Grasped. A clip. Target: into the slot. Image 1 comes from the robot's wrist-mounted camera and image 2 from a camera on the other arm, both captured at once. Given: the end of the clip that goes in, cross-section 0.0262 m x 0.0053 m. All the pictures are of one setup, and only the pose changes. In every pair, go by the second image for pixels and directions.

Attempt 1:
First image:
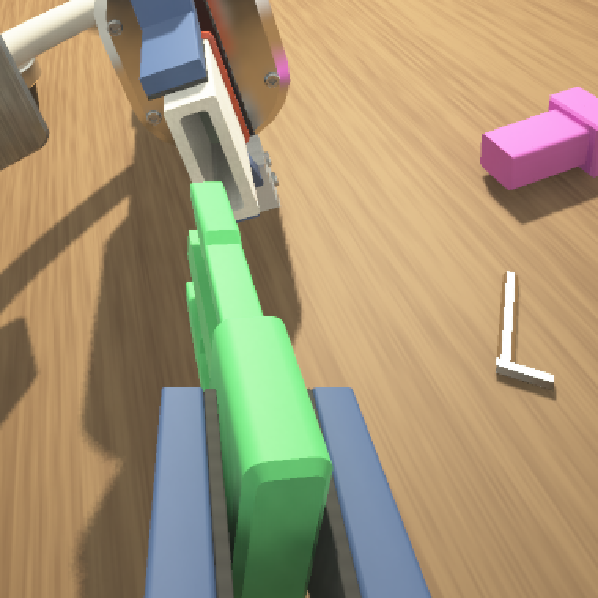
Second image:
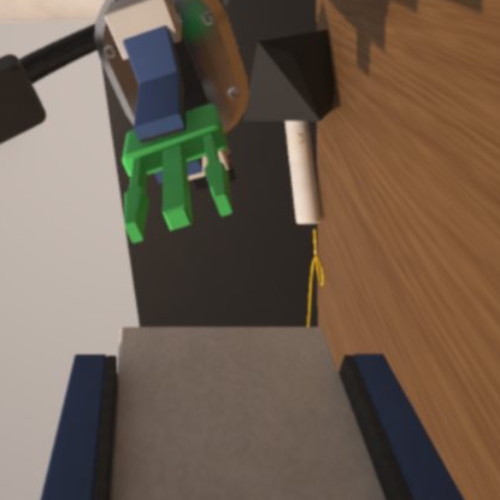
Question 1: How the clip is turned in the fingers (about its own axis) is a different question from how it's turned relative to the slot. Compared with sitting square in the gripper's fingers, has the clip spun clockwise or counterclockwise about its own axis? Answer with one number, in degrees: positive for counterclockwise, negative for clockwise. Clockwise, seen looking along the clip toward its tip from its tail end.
0
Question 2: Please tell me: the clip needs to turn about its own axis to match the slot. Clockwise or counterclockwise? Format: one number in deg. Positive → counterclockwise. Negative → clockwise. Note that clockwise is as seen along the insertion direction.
22
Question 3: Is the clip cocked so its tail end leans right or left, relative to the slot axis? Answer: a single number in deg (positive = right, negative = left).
1
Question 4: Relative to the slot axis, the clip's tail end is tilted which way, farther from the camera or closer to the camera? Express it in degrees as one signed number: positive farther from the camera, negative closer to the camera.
6
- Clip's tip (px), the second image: (177, 219)
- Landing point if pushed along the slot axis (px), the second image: (186, 343)
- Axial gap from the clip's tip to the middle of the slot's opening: 28 mm

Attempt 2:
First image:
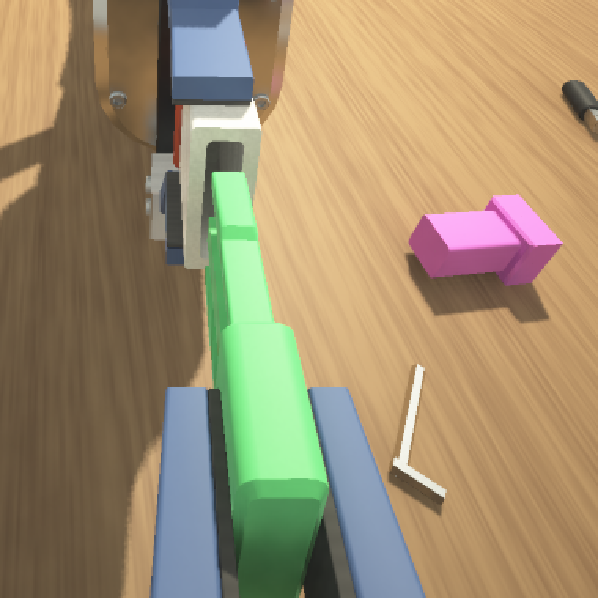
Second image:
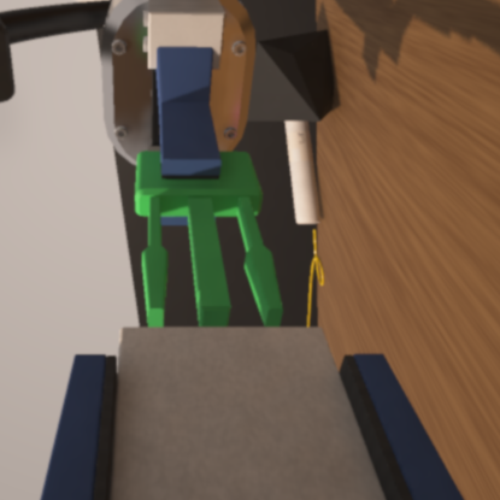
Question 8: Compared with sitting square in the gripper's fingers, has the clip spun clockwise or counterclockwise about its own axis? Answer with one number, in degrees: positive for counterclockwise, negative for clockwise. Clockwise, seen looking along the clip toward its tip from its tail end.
0
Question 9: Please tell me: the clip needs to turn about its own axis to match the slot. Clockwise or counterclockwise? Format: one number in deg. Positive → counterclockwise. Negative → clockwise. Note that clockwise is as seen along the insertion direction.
0
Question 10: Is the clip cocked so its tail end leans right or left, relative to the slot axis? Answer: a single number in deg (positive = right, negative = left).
0
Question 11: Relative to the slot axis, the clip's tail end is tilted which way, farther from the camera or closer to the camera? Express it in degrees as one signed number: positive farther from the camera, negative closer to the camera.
0
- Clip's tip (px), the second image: (215, 318)
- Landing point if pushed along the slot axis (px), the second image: (219, 350)
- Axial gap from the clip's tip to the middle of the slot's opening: 6 mm

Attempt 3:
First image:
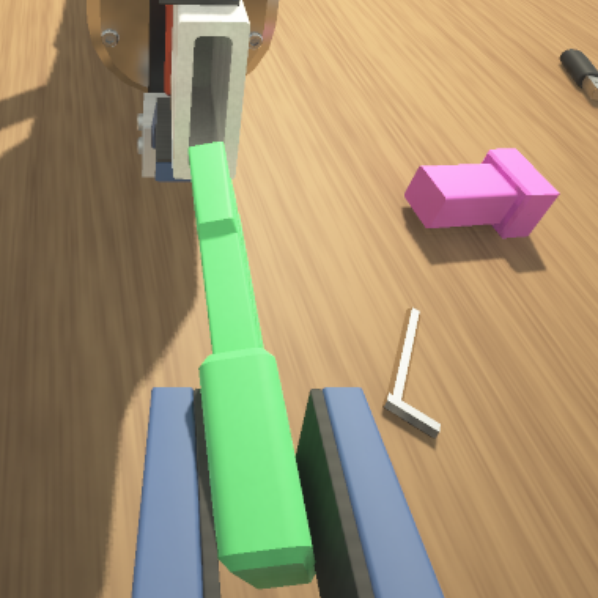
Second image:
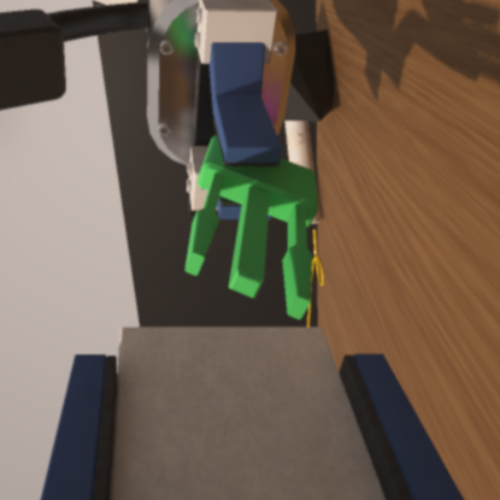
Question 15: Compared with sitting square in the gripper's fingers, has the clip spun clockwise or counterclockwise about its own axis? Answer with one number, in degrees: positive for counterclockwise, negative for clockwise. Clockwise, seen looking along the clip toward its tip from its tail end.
13
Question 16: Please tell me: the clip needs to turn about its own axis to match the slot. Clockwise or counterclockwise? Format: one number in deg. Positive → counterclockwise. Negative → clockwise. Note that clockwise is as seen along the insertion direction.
-14
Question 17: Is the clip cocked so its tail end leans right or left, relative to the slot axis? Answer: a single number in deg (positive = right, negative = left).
15
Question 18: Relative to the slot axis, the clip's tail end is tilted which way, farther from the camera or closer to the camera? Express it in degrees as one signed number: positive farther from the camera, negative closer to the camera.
8
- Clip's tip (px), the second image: (245, 285)
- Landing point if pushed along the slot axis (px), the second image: (260, 352)
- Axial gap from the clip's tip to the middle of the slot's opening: 13 mm

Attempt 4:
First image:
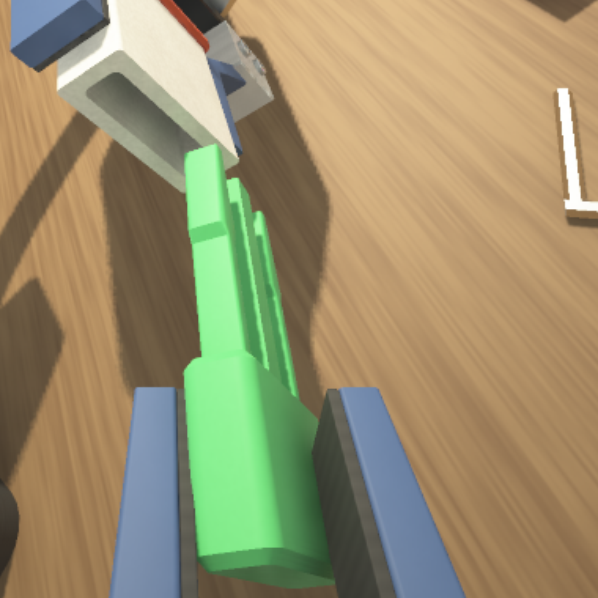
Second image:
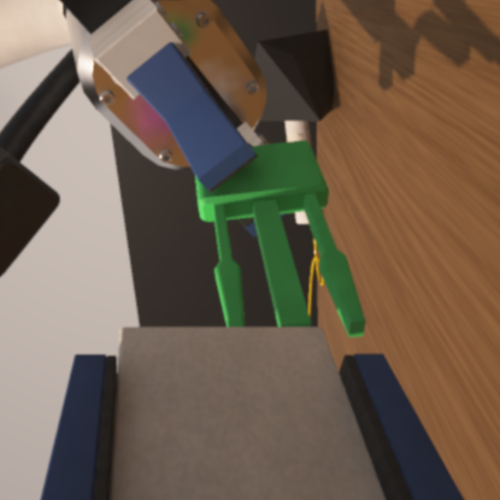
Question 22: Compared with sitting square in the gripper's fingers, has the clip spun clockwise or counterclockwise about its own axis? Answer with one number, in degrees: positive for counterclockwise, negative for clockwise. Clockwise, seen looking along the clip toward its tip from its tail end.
26
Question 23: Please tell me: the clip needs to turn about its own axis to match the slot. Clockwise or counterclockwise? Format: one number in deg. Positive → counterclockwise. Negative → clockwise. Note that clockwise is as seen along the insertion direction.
10
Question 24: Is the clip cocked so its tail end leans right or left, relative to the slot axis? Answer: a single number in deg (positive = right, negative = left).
2
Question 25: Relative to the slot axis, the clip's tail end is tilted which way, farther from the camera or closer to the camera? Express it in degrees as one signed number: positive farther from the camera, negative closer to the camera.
-7
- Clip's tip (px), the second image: (296, 334)
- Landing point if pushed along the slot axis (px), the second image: (304, 360)
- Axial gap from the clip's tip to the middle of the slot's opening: 5 mm

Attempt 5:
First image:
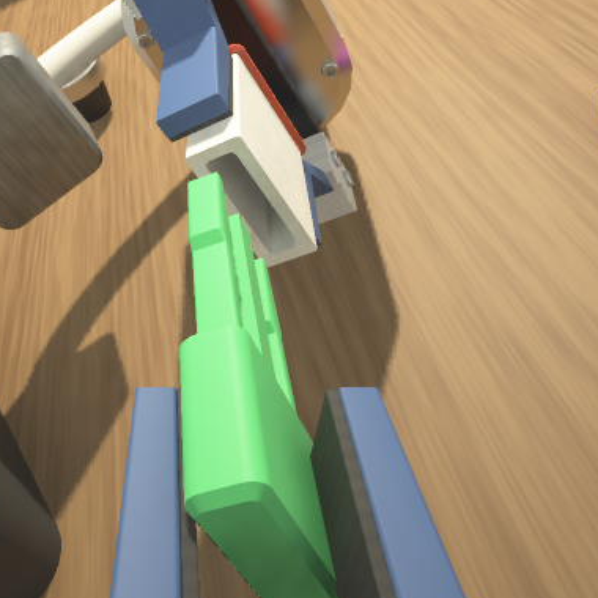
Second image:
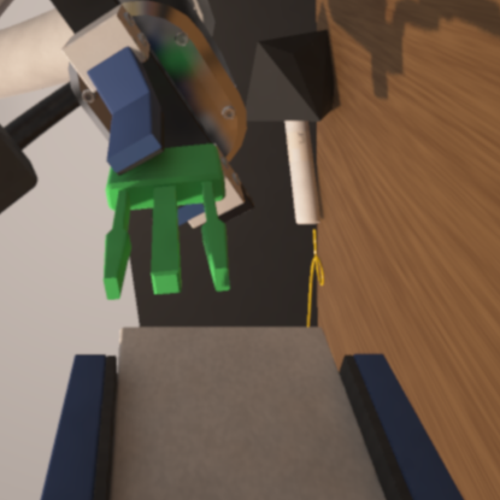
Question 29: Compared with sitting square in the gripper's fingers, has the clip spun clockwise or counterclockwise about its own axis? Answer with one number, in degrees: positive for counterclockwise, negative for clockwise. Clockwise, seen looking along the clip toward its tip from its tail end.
26
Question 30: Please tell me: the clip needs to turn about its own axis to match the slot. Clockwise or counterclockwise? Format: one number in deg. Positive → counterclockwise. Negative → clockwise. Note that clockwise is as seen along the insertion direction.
8
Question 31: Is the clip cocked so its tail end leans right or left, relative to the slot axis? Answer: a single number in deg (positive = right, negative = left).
1
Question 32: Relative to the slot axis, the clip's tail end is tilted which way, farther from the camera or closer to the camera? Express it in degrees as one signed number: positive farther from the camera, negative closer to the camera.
6
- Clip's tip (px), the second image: (166, 284)
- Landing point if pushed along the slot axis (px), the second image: (168, 347)
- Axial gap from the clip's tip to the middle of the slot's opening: 12 mm
